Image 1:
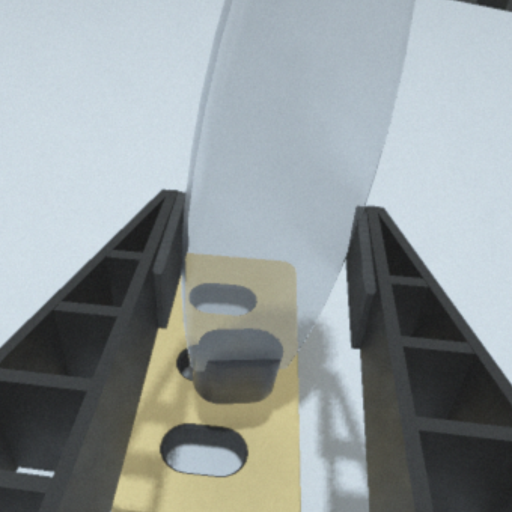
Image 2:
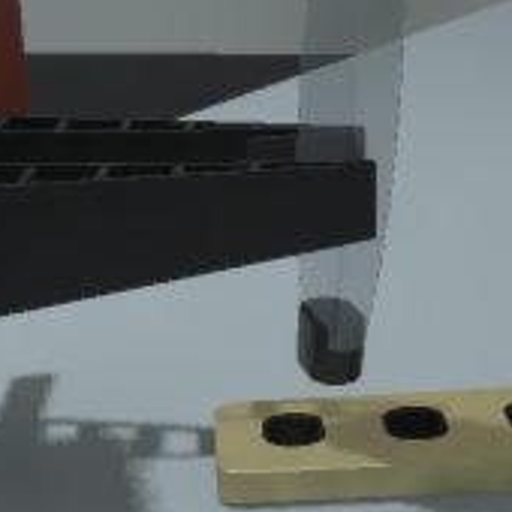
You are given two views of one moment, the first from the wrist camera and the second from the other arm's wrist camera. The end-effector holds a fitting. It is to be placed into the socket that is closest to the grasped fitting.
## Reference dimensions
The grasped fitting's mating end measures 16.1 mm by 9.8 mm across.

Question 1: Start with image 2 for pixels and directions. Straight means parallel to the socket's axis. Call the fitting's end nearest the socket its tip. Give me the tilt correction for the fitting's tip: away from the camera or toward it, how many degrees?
Toward the camera, 6°

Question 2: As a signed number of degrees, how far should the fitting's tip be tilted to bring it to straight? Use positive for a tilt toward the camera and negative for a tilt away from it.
+6°

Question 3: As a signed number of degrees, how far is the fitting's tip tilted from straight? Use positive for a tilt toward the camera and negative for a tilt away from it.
-6°

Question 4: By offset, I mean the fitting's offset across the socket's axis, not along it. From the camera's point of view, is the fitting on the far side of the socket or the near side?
The near side

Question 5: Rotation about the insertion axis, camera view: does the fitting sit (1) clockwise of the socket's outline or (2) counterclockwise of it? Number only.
2

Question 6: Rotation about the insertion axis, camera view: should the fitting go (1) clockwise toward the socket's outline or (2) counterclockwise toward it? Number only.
1

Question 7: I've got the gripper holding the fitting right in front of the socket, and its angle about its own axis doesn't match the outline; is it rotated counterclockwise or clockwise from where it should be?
It's rotated 15° counterclockwise from where it should be.

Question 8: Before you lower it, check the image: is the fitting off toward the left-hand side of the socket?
No

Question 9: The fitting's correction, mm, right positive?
-6.5 mm

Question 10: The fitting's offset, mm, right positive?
6.5 mm

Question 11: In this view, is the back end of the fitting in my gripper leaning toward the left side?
No

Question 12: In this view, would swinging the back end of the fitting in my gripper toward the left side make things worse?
No

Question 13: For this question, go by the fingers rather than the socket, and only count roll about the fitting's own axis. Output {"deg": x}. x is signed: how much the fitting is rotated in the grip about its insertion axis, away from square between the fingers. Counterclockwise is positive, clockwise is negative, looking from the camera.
{"deg": 17}

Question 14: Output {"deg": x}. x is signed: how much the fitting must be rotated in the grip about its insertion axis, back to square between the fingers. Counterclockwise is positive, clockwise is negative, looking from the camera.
{"deg": -17}

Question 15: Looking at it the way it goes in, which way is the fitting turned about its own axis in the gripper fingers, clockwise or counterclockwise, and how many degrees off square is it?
17° counterclockwise
